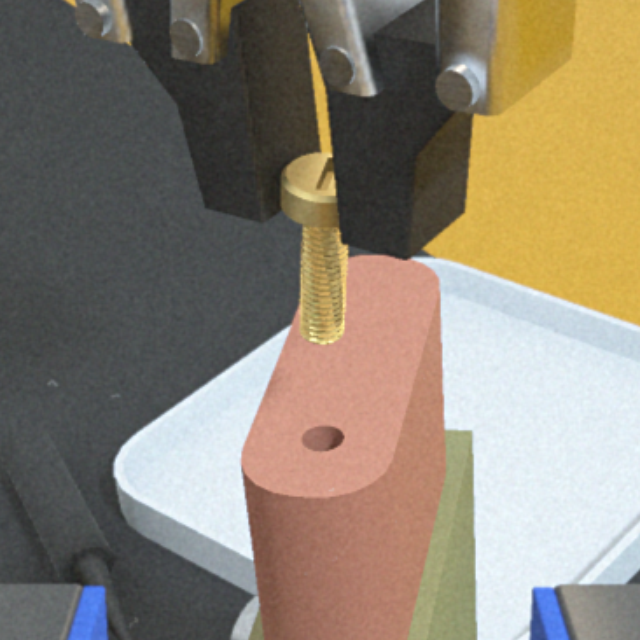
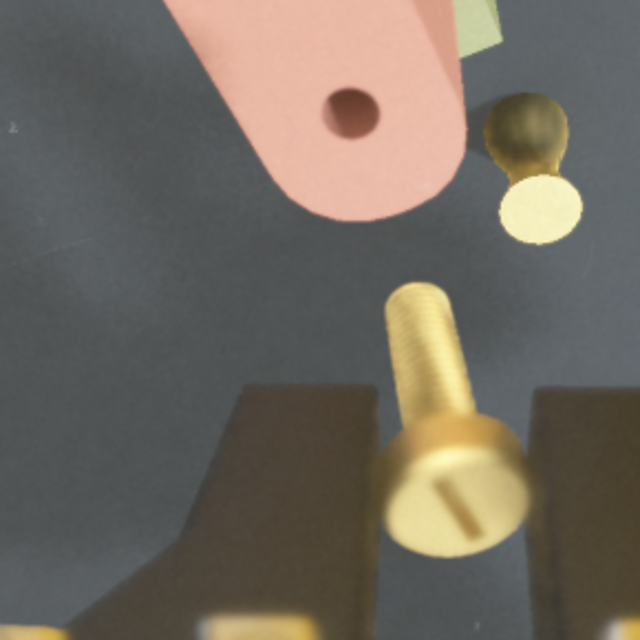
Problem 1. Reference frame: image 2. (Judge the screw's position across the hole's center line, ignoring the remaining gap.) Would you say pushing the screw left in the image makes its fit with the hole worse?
No

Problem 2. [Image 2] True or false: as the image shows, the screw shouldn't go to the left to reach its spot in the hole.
False

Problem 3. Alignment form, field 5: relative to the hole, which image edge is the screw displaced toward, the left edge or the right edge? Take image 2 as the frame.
Right edge

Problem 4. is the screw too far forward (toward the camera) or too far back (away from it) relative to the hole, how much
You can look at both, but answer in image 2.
too far back, 6.2 mm

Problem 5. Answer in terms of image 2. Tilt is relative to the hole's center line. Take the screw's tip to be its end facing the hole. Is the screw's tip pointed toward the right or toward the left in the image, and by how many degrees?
Toward the left, 7°

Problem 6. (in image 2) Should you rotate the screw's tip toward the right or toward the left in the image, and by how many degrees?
Toward the right, 7°

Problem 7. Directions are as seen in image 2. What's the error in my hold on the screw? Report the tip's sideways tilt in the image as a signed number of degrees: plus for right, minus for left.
-7°
